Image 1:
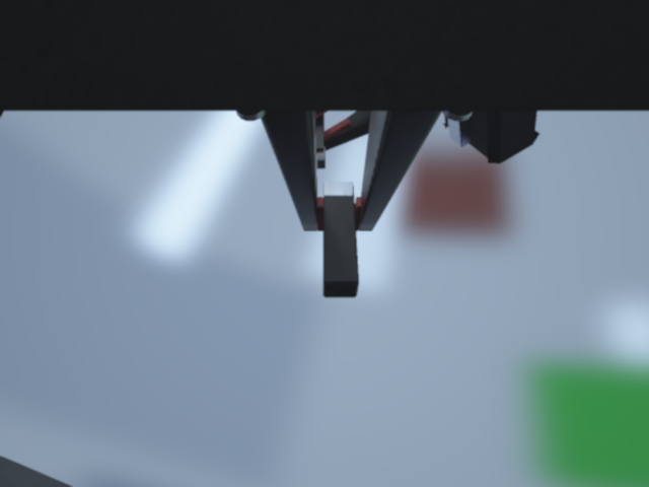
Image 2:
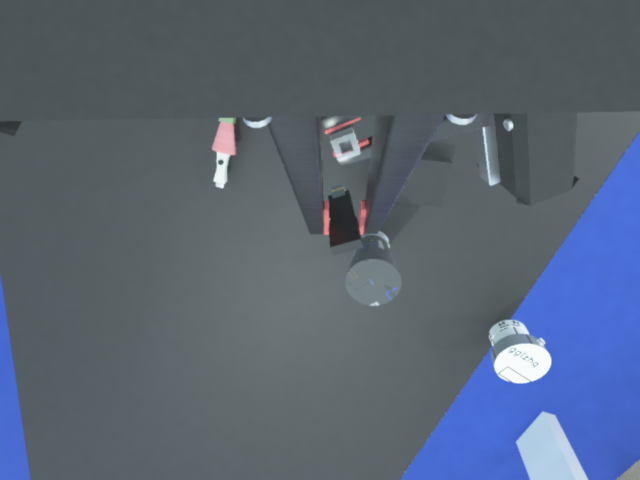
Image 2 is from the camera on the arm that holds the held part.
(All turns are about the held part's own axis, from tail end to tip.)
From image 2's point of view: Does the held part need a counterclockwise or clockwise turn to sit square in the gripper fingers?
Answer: clockwise

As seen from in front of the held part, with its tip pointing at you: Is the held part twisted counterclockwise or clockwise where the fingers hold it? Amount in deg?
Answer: 17 deg clockwise

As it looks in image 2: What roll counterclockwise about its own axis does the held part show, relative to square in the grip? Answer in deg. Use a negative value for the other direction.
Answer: 17

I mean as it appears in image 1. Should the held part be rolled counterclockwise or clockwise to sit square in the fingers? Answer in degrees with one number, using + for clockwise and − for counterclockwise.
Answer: -17
